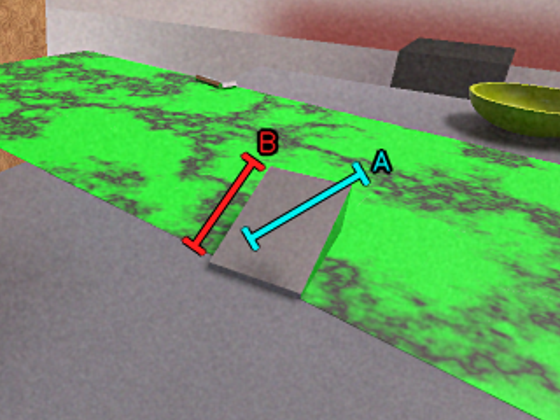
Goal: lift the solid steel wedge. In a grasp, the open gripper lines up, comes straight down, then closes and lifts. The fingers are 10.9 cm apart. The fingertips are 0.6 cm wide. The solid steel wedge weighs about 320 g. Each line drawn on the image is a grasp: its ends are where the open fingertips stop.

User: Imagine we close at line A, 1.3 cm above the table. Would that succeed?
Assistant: No
